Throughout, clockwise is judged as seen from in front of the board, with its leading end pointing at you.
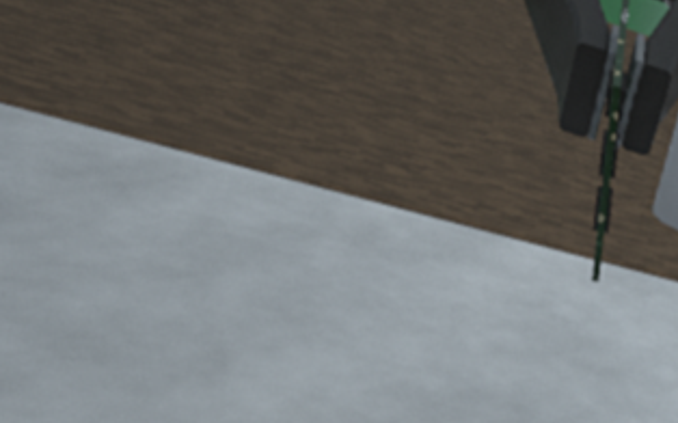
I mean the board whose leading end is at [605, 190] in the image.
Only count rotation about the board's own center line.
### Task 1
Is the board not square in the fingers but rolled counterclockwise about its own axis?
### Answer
Yes
